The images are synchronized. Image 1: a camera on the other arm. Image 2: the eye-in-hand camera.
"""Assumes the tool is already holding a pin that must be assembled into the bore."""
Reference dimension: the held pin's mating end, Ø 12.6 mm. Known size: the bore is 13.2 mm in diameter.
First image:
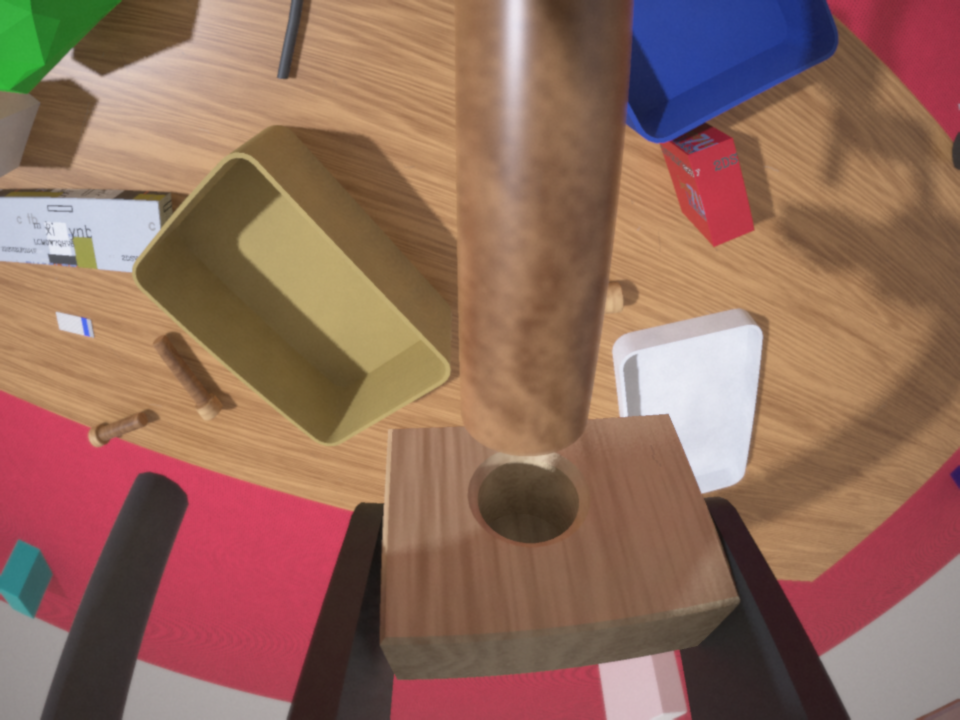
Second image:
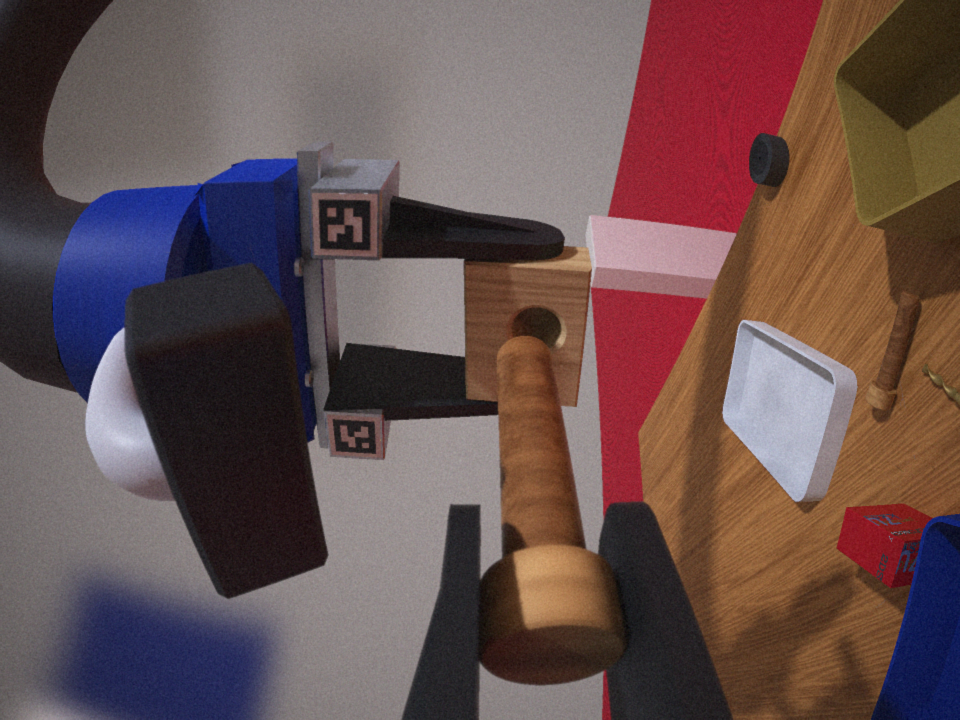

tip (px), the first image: (523, 419)
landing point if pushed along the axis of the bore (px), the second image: (527, 323)
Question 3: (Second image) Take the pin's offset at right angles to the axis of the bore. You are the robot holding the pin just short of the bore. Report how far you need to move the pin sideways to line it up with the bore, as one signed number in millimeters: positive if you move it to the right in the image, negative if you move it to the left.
+2.5 mm
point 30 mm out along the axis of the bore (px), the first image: (555, 296)
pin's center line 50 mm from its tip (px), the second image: (541, 523)
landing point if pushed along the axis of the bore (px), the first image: (514, 510)
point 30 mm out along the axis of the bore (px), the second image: (531, 399)
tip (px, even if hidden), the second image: (523, 357)
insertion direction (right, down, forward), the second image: [0.13, -0.52, 0.85]
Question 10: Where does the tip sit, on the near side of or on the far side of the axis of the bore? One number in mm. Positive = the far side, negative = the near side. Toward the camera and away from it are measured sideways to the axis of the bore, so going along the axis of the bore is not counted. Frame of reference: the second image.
-2.2
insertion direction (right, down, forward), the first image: [-0.01, 0.76, 0.65]
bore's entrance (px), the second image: (536, 332)
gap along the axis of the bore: 16.9 mm
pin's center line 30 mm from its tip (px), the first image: (541, 106)
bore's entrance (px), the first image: (529, 493)
